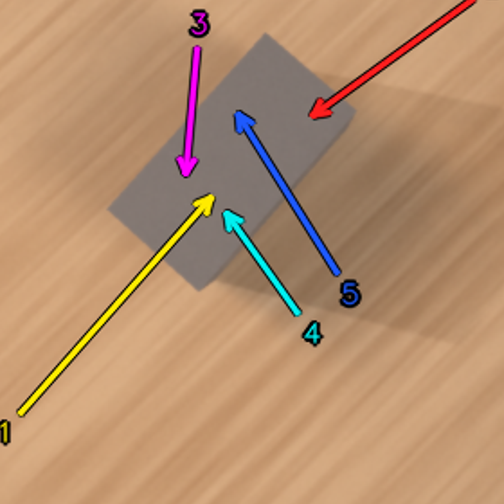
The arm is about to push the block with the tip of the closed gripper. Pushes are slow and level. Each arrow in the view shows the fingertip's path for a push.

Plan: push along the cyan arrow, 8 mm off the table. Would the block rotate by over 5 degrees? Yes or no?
Yes
